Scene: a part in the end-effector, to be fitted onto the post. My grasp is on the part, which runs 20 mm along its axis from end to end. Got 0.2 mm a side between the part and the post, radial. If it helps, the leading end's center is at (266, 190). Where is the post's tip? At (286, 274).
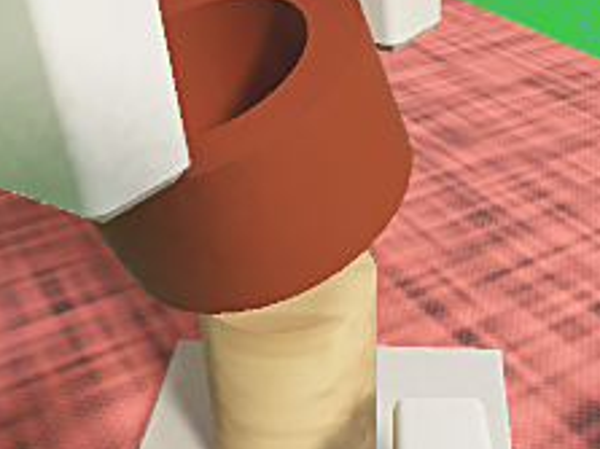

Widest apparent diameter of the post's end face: 181 px
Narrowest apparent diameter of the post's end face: 106 px
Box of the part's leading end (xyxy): [125, 91, 413, 315]
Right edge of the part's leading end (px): (411, 143)
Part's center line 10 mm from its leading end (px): (233, 130)
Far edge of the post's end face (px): (282, 225)
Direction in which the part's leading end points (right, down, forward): [0.28, 0.69, 0.66]
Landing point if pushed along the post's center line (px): (274, 300)
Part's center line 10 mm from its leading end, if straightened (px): (260, 116)
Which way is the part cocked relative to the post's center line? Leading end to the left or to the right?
Right
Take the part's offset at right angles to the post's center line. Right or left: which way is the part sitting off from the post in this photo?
left
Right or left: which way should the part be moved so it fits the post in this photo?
right
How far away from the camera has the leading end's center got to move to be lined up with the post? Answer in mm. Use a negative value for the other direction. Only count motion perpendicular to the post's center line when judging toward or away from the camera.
6
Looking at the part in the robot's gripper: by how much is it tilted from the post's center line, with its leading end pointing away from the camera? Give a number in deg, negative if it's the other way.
11
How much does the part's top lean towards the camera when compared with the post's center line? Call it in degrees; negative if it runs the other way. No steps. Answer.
11
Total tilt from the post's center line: 21°
